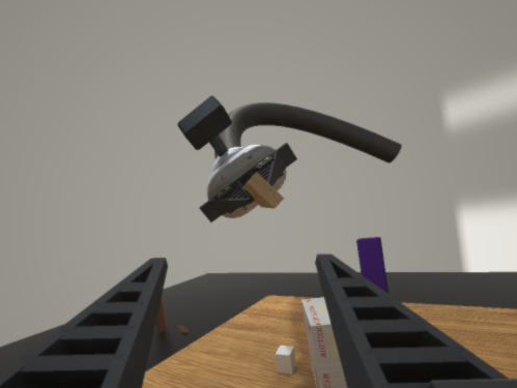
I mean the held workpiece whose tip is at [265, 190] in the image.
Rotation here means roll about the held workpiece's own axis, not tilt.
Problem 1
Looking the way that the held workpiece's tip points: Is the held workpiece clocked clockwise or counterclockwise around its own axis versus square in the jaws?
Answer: clockwise
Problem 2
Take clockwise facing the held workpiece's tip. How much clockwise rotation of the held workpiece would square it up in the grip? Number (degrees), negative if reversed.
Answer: 11
